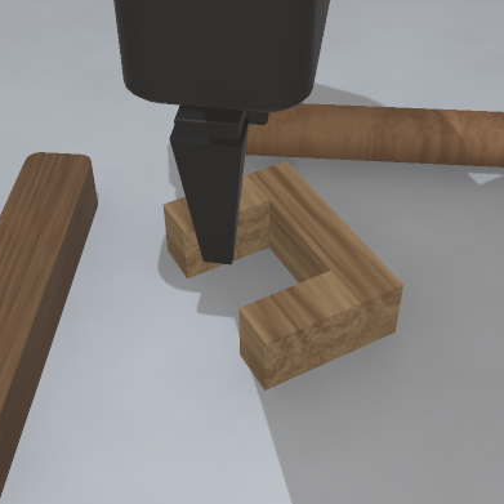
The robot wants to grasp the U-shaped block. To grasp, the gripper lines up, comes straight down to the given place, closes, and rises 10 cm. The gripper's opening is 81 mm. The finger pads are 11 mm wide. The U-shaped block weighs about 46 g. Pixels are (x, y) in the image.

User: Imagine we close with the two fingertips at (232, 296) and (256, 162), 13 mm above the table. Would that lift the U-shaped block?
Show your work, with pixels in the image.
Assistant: Way in: clear.
The fingers overlap it by 13 mm from their tips.
They meet a corner or a slope.
That's too steep for friction to hold.
Answer: No.
